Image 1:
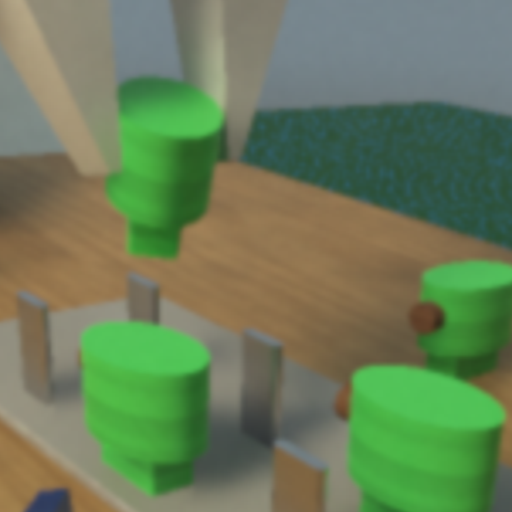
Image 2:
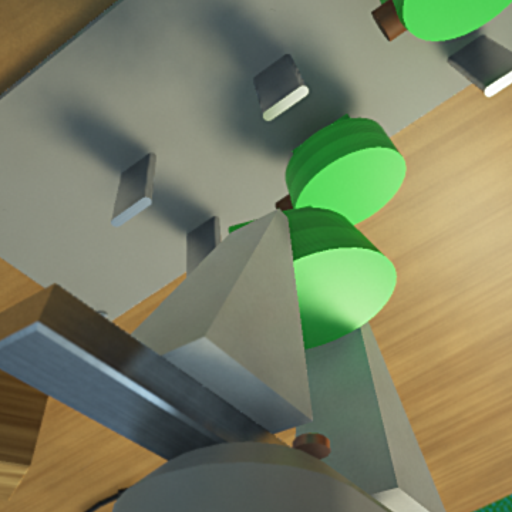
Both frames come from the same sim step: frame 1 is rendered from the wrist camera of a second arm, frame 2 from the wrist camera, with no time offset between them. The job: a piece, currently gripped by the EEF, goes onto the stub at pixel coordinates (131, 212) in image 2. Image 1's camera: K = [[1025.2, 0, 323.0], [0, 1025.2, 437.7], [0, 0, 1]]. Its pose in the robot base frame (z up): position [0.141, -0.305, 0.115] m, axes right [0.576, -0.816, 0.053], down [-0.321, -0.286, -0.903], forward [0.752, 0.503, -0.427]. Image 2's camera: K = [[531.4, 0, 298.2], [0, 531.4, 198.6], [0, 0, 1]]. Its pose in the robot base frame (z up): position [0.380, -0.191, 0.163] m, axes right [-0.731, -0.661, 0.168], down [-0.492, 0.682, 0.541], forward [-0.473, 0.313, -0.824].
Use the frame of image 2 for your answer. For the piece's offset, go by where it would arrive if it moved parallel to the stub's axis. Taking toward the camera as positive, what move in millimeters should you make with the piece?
-7.2 mm

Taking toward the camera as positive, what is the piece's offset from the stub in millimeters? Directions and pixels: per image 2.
7.2 mm

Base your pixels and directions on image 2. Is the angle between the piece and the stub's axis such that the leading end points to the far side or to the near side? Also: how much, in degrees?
9° to the far side

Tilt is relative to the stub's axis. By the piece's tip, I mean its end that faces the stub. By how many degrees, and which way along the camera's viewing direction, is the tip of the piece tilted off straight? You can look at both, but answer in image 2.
9° away from the camera

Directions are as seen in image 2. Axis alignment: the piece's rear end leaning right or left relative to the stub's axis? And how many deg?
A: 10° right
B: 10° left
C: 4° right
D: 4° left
A

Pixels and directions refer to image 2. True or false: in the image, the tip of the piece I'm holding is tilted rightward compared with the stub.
False

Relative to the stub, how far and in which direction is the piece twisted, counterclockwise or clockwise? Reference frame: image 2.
It's twisted 30° clockwise.

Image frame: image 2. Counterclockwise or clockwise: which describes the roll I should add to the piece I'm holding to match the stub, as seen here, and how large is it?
Counterclockwise, 30°.

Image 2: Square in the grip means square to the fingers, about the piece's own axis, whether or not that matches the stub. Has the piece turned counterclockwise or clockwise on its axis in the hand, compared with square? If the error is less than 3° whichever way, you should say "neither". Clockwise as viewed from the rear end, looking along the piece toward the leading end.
clockwise

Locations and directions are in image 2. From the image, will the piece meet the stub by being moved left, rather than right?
Yes

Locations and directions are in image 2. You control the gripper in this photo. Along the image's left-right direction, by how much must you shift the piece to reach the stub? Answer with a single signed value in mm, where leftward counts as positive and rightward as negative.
+38.0 mm
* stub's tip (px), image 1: [143, 280]
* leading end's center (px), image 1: [151, 235]
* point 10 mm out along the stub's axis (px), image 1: [142, 244]
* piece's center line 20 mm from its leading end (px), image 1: [162, 154]
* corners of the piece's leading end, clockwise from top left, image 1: [126, 211], [174, 217], [178, 261], [127, 254]
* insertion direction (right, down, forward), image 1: [-0.05, 0.90, 0.43]
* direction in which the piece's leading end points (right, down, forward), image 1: [-0.21, 0.79, 0.57]
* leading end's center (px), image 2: [273, 234]
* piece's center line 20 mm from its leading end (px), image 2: [300, 273]
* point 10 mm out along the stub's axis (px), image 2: [127, 232]
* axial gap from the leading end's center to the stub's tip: 2.25 cm
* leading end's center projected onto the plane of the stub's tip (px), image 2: [263, 188]
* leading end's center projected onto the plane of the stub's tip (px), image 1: [153, 326]
